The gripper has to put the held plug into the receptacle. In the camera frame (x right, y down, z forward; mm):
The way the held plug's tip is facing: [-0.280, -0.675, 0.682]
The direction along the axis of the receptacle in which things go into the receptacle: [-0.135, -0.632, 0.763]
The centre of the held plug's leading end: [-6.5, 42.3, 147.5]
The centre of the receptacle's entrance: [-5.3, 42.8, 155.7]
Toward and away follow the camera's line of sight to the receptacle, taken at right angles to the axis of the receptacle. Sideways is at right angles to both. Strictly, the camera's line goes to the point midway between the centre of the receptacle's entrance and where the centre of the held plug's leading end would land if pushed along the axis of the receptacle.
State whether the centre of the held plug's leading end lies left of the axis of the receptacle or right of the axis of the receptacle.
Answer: left

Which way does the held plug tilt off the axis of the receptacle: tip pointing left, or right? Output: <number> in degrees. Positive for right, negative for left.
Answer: -8.3

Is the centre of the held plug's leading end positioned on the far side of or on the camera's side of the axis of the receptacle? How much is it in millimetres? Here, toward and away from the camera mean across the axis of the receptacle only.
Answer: 5.7 mm to the camera's side

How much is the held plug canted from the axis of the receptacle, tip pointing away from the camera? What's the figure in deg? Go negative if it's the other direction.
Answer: -5.3
